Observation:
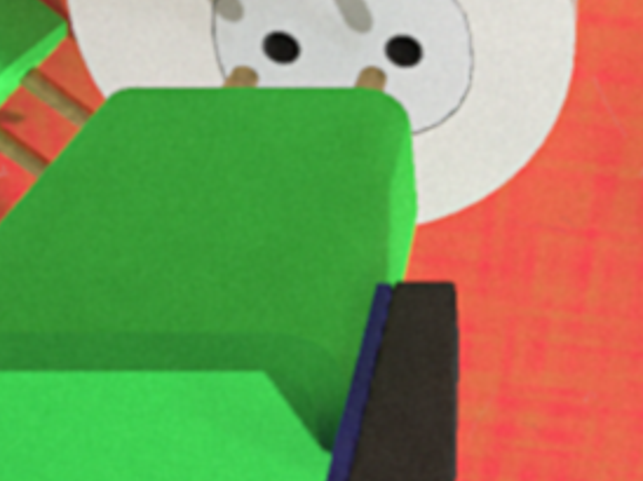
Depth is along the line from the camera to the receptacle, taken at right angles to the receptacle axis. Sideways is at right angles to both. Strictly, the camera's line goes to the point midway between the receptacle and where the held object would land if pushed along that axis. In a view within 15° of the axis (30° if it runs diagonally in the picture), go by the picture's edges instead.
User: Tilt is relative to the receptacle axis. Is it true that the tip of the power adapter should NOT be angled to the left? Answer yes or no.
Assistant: yes
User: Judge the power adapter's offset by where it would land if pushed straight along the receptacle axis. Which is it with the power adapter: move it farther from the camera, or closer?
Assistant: Move it closer to the camera, 4 mm.
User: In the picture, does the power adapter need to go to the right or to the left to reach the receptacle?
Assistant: It needs to go to the right.
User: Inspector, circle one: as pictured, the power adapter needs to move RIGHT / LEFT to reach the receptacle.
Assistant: Right
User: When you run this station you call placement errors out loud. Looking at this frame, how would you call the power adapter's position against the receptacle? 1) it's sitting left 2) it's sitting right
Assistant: 1
